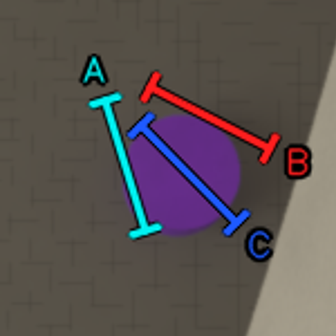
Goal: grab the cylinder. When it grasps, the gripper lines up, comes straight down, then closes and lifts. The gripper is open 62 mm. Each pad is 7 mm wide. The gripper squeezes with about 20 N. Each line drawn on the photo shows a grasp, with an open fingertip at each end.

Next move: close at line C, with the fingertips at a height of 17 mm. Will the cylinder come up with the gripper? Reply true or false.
true
